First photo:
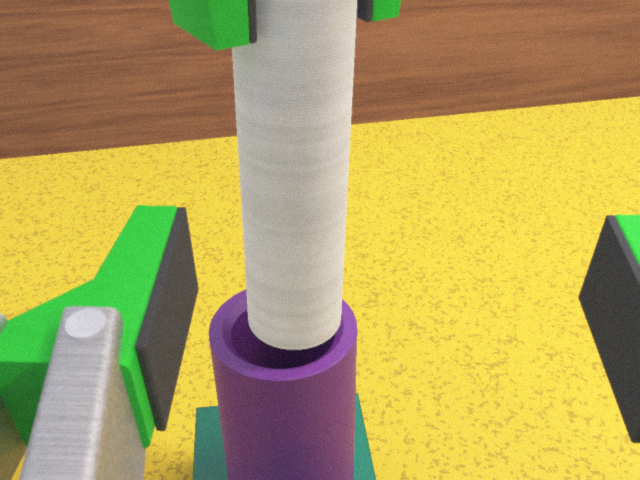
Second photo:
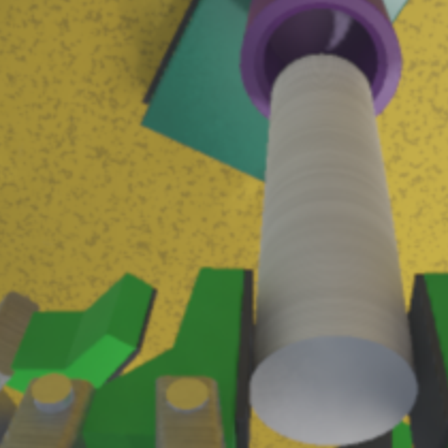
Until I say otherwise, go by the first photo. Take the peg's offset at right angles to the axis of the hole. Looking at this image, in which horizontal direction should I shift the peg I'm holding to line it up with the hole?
To the left.

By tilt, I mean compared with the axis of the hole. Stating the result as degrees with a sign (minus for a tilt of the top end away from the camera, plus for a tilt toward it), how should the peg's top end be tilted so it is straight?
-2.6°

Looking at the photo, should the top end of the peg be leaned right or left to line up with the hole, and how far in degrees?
Left, 1.6°

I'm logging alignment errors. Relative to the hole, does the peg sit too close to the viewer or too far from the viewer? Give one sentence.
It sits too close to the viewer.

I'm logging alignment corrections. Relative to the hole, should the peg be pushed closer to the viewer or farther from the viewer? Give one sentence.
It should be pushed farther from the viewer.
